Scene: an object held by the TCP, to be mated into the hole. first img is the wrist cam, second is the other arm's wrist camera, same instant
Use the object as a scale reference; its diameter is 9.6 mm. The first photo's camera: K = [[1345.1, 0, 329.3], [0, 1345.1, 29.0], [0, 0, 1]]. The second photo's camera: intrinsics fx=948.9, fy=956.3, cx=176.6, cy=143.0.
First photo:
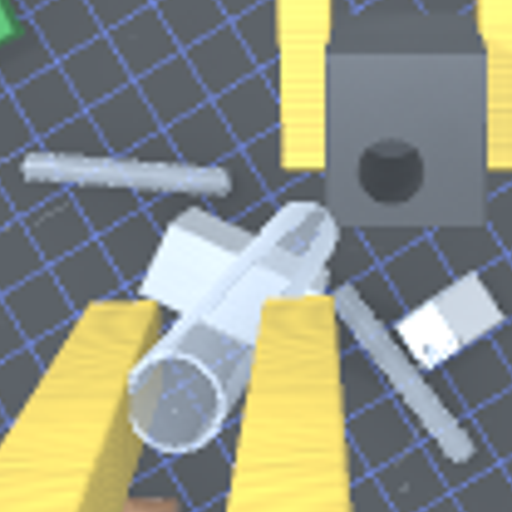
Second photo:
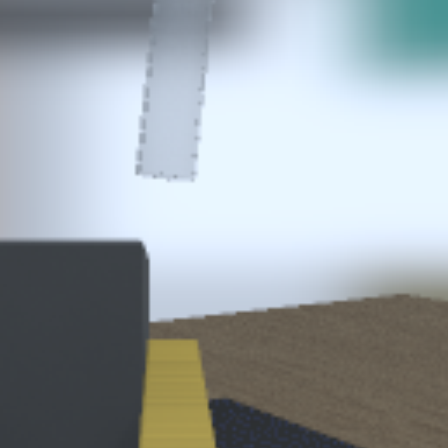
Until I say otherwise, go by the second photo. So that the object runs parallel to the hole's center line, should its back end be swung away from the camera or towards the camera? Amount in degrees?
Away, 5°
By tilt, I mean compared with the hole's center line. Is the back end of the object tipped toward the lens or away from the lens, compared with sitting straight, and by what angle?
Toward the lens, 5°
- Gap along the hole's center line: 12.4 mm
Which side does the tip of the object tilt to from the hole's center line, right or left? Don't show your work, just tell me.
Left
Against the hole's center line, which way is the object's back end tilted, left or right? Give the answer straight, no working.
Right
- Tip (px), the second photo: (165, 176)
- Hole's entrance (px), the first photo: (391, 171)
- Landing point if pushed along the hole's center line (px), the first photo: (309, 209)
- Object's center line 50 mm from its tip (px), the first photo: (227, 333)
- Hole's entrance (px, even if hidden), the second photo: (80, 251)
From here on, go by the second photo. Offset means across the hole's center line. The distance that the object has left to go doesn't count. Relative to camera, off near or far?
Far
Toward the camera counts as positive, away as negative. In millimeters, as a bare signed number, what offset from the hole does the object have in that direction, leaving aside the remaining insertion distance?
-5.3
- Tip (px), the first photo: (304, 233)
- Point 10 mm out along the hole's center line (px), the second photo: (82, 186)
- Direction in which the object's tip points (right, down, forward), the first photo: [0.15, -0.07, 0.99]
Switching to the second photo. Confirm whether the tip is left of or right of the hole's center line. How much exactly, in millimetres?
Right, 13.0 mm
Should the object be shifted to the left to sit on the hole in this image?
Yes
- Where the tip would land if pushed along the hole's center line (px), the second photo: (164, 254)
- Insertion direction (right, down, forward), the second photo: [0.00, 0.98, -0.19]
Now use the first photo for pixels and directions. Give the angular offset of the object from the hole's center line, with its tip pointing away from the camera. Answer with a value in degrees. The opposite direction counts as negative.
4
